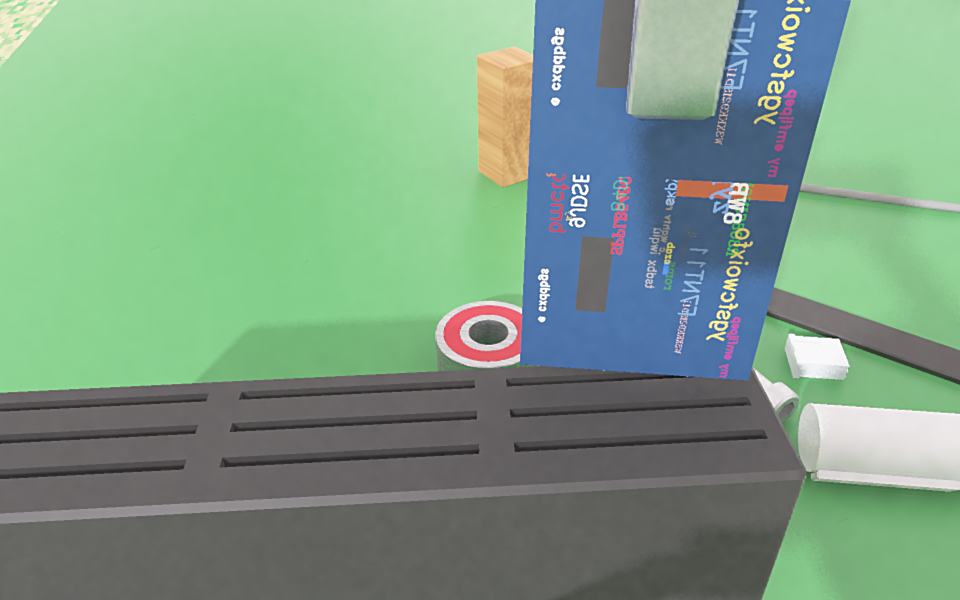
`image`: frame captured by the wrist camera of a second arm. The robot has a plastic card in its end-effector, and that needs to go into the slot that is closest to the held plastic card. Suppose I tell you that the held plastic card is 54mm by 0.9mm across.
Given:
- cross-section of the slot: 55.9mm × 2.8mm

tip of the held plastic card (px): (632, 371)
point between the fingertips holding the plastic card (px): (667, 110)
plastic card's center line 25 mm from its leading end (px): (645, 284)
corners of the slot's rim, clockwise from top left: (505, 378), (733, 367), (737, 375), (506, 386)
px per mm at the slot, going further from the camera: 2.7
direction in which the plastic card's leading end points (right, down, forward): [0.00, 0.82, 0.57]
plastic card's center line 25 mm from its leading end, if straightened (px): (644, 286)
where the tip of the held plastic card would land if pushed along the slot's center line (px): (631, 379)
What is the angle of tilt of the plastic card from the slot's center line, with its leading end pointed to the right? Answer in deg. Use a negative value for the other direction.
-1
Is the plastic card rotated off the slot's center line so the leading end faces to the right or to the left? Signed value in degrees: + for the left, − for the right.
1
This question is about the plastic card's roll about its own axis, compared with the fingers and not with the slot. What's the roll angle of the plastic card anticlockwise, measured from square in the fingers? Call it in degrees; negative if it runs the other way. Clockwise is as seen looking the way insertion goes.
0
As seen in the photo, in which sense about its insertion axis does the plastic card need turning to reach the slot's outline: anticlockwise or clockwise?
anticlockwise
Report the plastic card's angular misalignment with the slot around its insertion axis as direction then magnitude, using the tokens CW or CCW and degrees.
CW 9
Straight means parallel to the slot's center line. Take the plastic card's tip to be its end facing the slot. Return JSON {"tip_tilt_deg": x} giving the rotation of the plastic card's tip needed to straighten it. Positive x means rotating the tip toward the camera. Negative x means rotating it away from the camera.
{"tip_tilt_deg": -2}
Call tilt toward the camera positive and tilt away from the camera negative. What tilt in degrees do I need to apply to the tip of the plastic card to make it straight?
-2°
